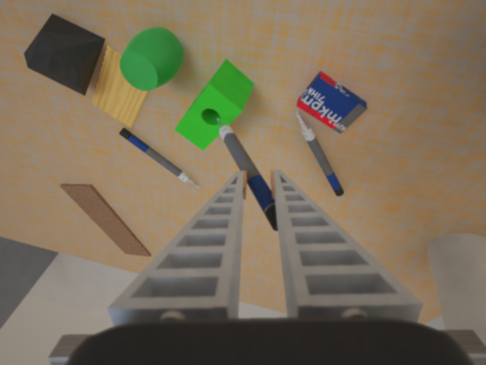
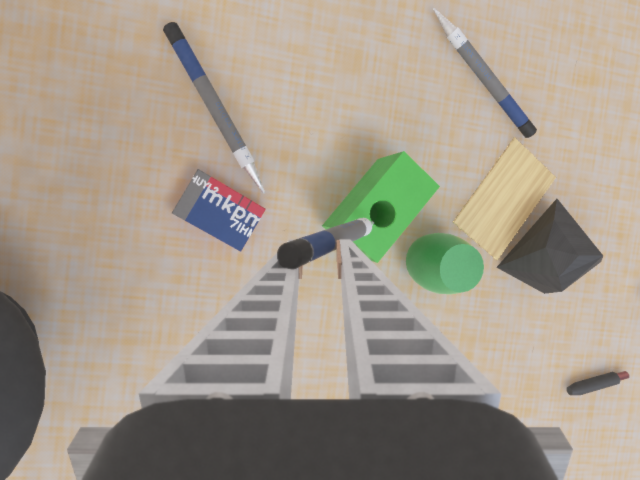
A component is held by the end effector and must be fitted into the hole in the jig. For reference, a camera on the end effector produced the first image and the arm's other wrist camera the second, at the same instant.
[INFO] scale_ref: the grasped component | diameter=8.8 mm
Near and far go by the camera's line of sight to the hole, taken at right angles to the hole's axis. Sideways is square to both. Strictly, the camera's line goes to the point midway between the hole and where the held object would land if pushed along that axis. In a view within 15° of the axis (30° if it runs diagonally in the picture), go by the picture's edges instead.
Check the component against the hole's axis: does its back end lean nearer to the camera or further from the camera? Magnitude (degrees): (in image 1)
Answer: Nearer, 23°

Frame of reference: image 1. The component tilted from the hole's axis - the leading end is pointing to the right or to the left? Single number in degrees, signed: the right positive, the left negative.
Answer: -26

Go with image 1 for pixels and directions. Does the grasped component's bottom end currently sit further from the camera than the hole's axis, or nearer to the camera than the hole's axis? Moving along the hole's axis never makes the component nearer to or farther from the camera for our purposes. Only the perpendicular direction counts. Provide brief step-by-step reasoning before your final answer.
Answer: Image 1: leading end at [217, 118], hole at [210, 117]
Image 2: leading end at [372, 222], hole at [383, 213]
Let g be the gap along the axis, d the offset away from image 1's camera, and s the offset to the right in image 1
s ≈ 4.5 mm
In image 1 it looks -2.1 mm out along the axis: 0.64 g + 0.77 d - 0.01 s = -2.1
In image 2 it looks 4.8 mm across the axis (down is positive): -0.88 d - 0.48 s = 4.8
Solving: g = 6.3 mm, d = -7.9 mm
Answer: Nearer
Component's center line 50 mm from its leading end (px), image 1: [241, 157]
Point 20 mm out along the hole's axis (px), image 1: [201, 133]
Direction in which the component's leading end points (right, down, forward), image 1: [-0.35, -0.61, 0.71]
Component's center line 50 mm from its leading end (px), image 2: [343, 234]
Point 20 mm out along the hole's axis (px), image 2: [397, 214]
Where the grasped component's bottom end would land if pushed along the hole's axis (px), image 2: [368, 222]
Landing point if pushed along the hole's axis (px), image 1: [220, 113]

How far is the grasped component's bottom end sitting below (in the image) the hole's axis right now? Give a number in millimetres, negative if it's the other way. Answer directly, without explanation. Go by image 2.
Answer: 5.1

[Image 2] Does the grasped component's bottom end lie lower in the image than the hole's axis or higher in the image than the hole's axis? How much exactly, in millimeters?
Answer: Lower, 5.1 mm

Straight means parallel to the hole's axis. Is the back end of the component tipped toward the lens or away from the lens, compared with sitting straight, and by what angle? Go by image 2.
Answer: Toward the lens, 34°

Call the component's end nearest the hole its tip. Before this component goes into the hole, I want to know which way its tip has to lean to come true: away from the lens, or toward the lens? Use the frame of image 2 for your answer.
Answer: Toward the lens
